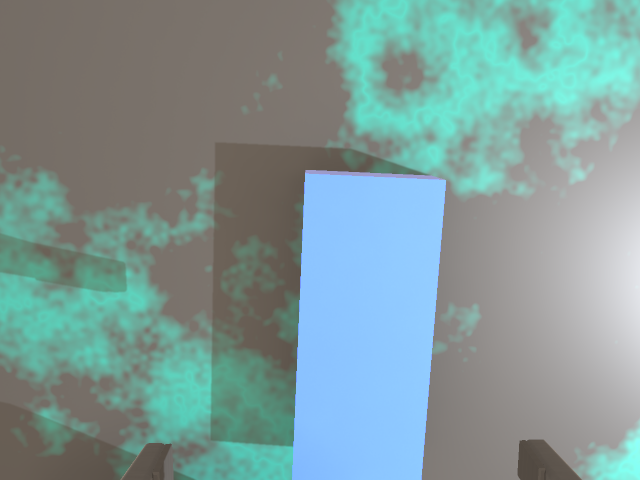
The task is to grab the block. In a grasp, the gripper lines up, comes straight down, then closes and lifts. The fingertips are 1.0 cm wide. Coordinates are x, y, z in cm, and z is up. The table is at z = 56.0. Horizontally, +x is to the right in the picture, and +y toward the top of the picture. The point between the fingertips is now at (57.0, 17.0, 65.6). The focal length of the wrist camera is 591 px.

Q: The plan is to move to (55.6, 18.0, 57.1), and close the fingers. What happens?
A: A finger hits the block on the way in.

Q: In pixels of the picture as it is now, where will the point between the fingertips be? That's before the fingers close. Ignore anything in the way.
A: (298, 327)

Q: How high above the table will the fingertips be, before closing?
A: 1.1 cm

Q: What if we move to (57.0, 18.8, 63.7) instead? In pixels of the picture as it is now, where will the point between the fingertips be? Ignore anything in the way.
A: (343, 371)

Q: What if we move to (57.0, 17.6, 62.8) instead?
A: (341, 393)
